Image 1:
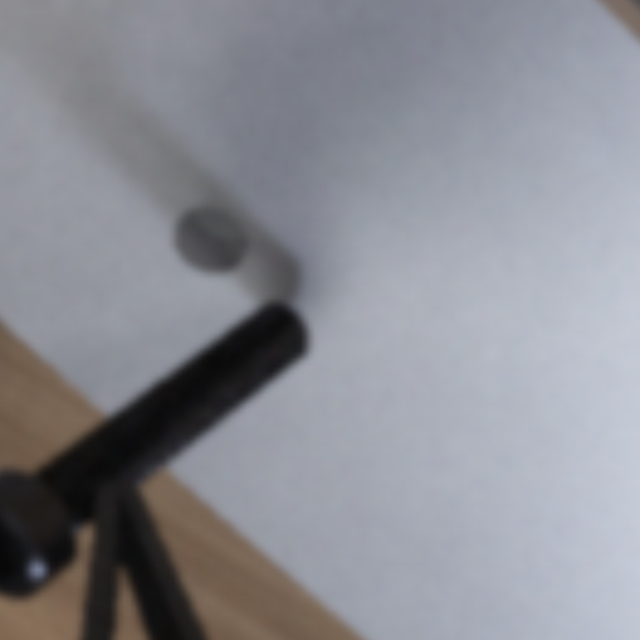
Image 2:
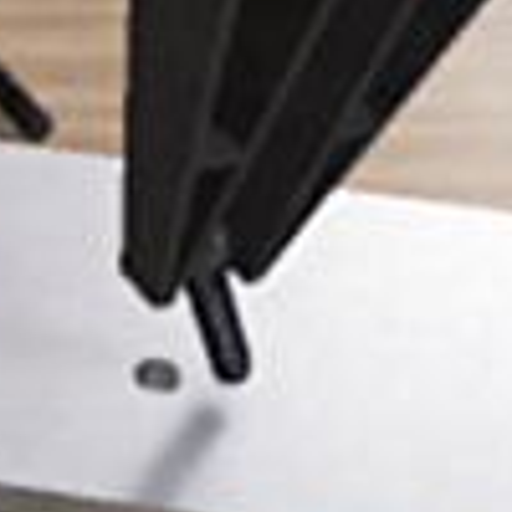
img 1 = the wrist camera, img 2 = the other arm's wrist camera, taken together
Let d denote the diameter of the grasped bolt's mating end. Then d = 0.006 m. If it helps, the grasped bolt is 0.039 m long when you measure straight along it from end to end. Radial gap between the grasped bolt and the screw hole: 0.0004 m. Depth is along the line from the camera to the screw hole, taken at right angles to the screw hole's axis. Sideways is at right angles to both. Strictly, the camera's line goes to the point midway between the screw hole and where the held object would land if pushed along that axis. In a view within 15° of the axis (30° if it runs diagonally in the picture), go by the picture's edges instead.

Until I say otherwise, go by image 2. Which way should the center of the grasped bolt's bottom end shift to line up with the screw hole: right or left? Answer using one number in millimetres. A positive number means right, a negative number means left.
-9.5
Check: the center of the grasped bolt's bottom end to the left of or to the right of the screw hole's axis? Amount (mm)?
Right, 9.5 mm
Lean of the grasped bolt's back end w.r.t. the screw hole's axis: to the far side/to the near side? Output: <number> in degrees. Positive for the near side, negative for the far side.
17.0
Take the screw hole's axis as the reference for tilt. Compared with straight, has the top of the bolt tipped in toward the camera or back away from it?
It has tipped 17.0 degrees in toward the camera.
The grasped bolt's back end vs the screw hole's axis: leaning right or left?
Left
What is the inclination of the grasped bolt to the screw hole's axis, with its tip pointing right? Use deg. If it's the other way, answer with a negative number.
14.2
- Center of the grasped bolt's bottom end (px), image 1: (284, 330)
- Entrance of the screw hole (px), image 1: (210, 240)
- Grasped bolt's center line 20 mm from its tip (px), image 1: (142, 437)
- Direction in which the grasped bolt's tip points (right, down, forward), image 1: [0.51, -0.32, 0.80]
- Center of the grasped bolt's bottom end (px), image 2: (232, 367)
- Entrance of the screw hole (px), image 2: (157, 376)
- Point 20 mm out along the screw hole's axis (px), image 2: (178, 276)
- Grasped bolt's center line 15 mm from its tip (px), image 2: (216, 316)
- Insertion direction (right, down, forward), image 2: [-0.04, 0.60, 0.80]
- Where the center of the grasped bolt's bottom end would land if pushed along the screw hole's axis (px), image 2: (228, 384)
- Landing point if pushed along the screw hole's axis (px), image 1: (293, 310)
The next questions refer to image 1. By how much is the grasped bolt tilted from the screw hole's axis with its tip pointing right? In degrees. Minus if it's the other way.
20.0
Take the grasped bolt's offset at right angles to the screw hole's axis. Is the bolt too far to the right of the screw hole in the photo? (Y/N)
Y
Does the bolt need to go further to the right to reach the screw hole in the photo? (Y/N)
N
